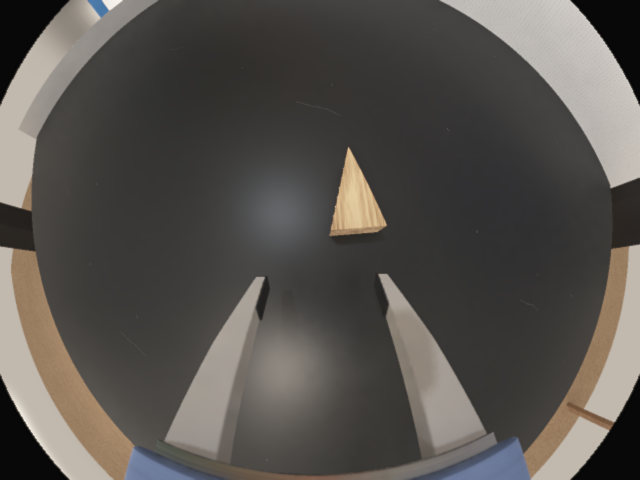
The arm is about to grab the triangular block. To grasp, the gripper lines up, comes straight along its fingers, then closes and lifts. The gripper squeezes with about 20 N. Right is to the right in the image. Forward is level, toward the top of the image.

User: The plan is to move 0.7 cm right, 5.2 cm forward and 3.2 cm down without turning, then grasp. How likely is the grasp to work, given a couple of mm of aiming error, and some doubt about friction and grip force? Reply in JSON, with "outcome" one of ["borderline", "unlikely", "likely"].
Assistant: {"outcome": "unlikely"}

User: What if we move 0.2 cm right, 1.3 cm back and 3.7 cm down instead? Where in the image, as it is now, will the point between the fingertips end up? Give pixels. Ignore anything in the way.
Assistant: [324, 295]

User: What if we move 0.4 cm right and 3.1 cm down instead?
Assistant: [327, 278]

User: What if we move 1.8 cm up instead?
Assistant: [321, 284]
